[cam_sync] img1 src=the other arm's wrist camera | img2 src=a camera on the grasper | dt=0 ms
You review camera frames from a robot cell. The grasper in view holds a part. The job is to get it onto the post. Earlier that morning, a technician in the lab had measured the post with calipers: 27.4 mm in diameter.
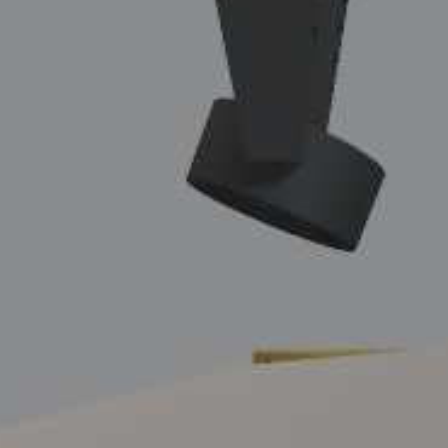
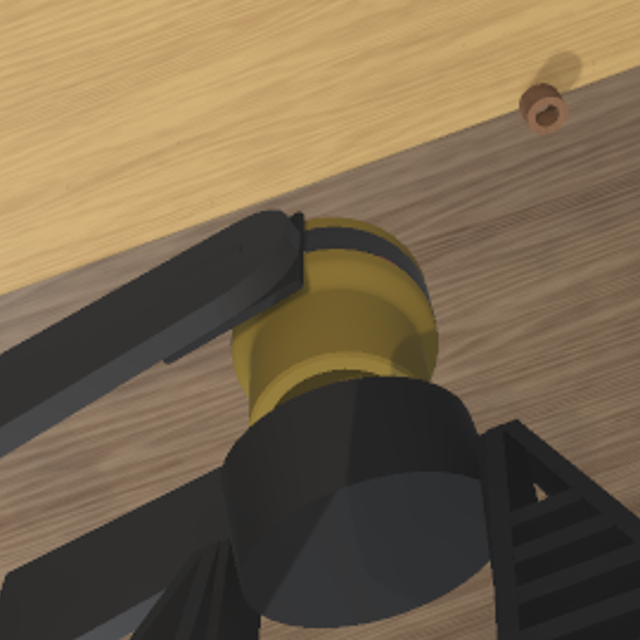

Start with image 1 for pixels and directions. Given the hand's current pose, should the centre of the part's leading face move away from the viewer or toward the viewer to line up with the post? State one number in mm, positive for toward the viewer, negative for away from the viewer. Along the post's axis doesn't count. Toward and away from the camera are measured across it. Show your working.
Image 1: leading end at (271, 217), post at (333, 349)
Image 2: leading end at (347, 460), post at (344, 436)
Let g be the gap along the axis, d the offset away from image 1's camera, and s the offset to the right in image 1
s ≈ -10.7 mm
In image 1 it looks 22.8 mm out along the axis: 1.0 g = 22.8
In image 2 it looks 0.1 mm across the axis (right is positive): 0.88 d + 0.47 s = 0.1
Solving: g = 22.8 mm, d = 5.8 mm
Answer: 5.8
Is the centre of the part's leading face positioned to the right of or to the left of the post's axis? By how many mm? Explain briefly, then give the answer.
Leading end at (271, 217), post at (333, 349)
Gap along the axis ≈ 22.8 mm
Pushed straight on, it lands at (271, 349)
Its miss has a component of 61.8 px to the left
Scale that way ≈ 5.75 px/mm
Offset = 61.8 / 5.75 = 10.7 mm
Answer: 10.7 mm left
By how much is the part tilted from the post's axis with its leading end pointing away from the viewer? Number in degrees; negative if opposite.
1
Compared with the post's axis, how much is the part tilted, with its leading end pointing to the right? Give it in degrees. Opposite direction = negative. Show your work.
Leading end at (271, 217)
10 mm back along its center line: (292, 161)
If it were straight, that would be at (270, 157)
The difference has a component of 21.3 px to the right
At about 5.82 px/mm, that's 21.3 / 5.82 = 3.7 mm
Its back end leans asin(3.7 / 10) = 22° that way, so its leading end points to the left
Answer: -22
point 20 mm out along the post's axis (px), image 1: (334, 229)
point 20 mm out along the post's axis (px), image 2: (353, 524)
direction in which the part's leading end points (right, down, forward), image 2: [-0.25, -0.74, 0.62]
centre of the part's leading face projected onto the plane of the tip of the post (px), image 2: (337, 363)
